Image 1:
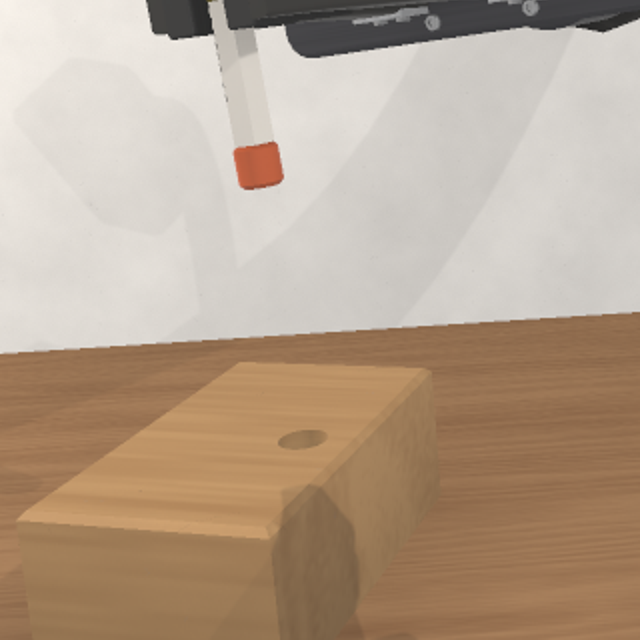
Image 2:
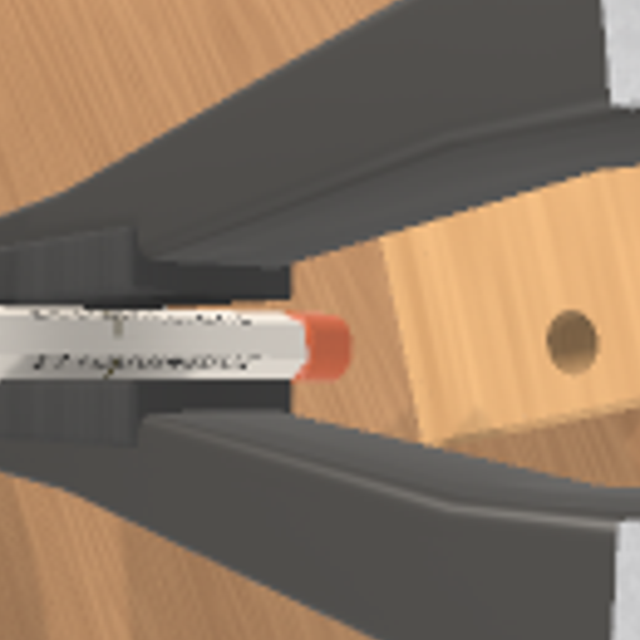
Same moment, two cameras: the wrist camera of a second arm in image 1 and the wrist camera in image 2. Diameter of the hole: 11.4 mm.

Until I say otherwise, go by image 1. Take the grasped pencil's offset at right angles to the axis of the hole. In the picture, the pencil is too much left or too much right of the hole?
Too much left

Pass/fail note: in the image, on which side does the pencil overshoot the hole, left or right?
Left

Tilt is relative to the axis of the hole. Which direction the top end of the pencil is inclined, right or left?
It is inclined to the left.

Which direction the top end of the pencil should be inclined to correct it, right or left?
It should be inclined to the right.

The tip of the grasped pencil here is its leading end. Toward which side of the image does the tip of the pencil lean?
Right

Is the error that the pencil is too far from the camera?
Yes

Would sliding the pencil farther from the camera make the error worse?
Yes

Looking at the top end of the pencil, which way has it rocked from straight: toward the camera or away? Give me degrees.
Away from the camera, 4°
